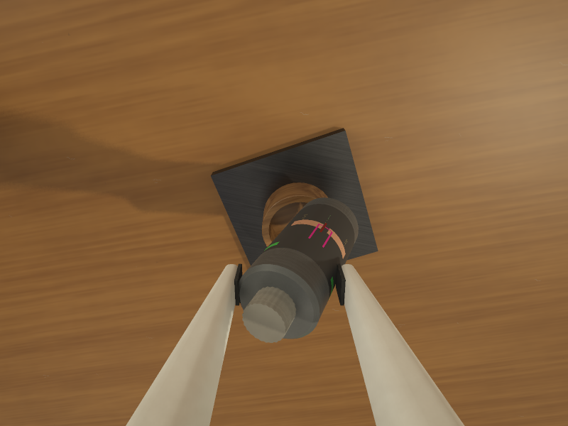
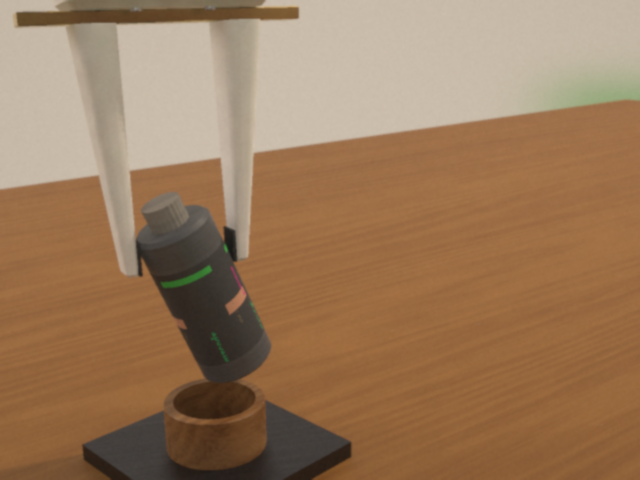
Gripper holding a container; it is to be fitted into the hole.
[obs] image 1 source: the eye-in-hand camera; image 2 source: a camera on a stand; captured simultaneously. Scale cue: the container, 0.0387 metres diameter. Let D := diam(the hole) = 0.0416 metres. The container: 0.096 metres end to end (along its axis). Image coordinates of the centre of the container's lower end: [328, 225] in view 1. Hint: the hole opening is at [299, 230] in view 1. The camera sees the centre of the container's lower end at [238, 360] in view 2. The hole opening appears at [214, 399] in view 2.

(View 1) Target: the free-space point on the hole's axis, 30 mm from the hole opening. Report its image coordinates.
[301, 253]
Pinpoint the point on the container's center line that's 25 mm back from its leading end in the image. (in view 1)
[316, 243]
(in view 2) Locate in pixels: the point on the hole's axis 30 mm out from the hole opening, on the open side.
[211, 344]
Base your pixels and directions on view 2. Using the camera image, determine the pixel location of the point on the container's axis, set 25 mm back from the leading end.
[219, 322]
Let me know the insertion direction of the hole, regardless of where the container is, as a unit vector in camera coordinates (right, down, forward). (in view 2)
[0.01, 0.96, 0.29]
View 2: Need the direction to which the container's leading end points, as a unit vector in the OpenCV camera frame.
[0.34, 0.84, 0.43]
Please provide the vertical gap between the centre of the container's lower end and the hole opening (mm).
13.3
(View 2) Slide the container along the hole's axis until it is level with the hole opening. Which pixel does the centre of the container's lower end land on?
[239, 383]
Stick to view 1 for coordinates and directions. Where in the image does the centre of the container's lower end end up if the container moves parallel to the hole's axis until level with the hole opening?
[326, 216]
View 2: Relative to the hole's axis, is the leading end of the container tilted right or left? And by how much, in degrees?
20.7° right
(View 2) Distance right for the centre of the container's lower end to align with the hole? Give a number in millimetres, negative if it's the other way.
-12.9
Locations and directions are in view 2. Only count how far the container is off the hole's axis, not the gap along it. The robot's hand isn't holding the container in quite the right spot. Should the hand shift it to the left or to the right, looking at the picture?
It should shift it to the left.
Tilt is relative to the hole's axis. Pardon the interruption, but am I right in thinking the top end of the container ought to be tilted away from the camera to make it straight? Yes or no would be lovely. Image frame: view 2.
Yes
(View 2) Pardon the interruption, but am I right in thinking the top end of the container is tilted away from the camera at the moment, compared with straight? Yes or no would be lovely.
No
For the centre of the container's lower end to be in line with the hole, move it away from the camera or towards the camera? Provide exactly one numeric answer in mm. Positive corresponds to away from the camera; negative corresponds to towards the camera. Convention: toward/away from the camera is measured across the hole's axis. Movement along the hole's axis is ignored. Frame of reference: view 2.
-15.6
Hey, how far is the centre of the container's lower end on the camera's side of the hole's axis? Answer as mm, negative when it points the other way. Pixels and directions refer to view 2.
-15.6
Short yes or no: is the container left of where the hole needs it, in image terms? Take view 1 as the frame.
No
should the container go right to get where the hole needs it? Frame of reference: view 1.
no
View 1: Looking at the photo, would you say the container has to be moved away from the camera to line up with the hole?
Yes
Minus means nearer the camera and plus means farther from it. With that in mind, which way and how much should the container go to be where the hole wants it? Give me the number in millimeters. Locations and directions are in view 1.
+7.2 mm
